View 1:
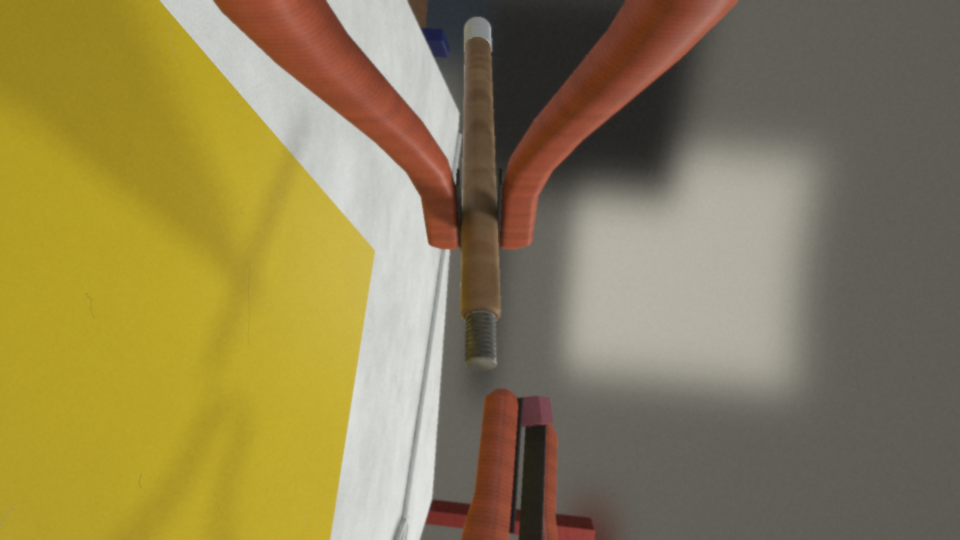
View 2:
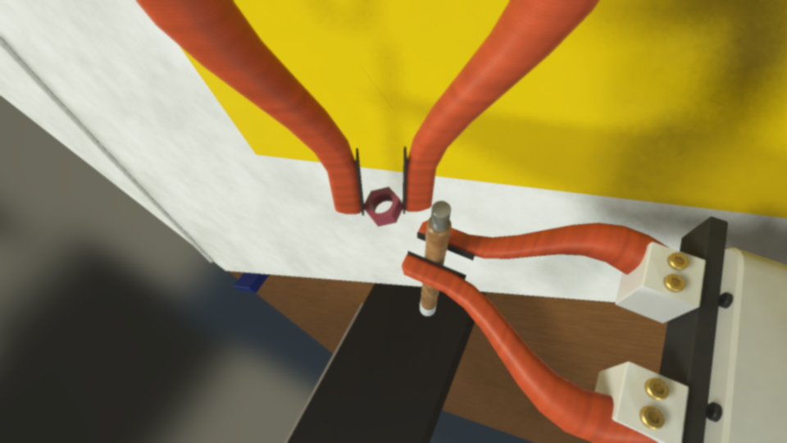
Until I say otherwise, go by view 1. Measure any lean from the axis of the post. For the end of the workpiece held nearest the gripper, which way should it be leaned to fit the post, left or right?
left
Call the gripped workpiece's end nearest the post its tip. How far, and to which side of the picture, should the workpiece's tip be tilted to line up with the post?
4° to the right
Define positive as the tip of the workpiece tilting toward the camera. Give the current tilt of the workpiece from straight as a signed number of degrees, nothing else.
14
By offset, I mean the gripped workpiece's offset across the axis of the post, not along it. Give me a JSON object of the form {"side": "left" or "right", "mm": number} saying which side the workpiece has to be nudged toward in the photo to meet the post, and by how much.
{"side": "left", "mm": 8}
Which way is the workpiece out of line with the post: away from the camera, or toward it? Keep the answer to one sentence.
It is out of line away from the camera.
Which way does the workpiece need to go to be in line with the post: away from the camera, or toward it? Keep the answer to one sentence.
It needs to go toward the camera.
